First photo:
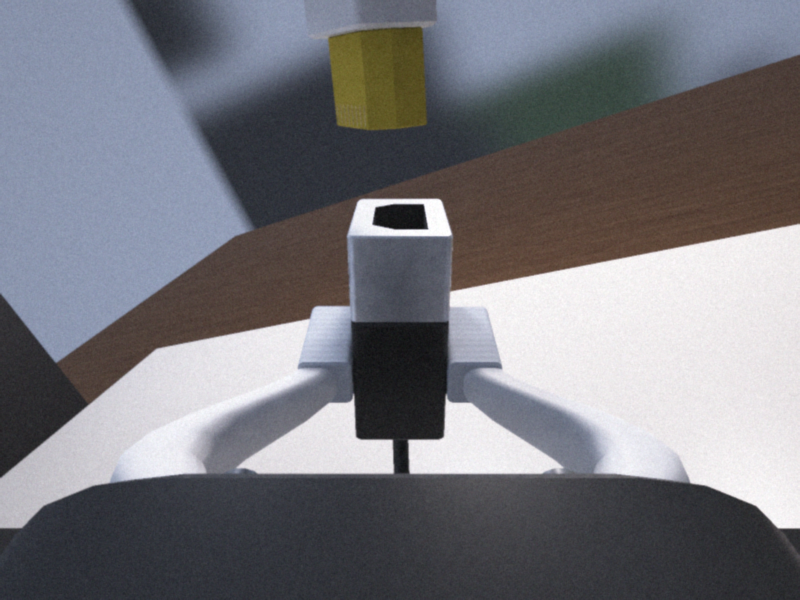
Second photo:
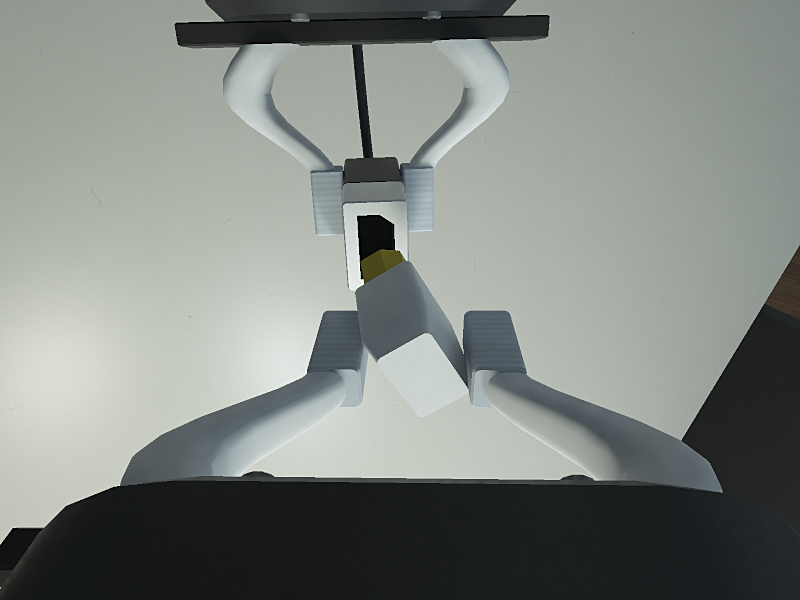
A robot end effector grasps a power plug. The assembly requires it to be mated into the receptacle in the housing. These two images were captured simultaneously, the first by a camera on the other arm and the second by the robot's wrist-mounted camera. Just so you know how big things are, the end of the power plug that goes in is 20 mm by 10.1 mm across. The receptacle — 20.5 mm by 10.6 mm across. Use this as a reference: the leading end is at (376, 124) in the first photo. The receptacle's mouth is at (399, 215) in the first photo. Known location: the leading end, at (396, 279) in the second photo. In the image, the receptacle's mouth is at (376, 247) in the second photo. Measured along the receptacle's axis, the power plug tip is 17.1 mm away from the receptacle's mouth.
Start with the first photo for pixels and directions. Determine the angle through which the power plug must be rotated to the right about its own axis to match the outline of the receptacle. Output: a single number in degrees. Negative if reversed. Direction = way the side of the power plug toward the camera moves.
-29
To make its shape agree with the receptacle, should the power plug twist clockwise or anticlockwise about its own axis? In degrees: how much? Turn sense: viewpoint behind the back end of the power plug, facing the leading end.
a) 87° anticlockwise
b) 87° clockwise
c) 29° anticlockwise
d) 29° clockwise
d
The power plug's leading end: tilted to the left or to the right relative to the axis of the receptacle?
Right
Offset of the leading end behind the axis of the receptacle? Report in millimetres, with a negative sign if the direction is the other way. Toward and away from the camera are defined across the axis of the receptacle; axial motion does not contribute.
1.7
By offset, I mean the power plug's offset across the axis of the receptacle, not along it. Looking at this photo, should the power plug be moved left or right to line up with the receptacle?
It should be moved right.
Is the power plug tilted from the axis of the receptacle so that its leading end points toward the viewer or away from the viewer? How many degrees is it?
0°
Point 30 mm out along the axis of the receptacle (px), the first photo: (399, 48)
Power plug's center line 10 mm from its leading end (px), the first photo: (371, 67)
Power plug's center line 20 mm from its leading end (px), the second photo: (407, 319)
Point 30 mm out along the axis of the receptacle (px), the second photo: (381, 299)
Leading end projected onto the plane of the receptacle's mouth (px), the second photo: (392, 252)
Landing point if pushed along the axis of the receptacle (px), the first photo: (377, 213)
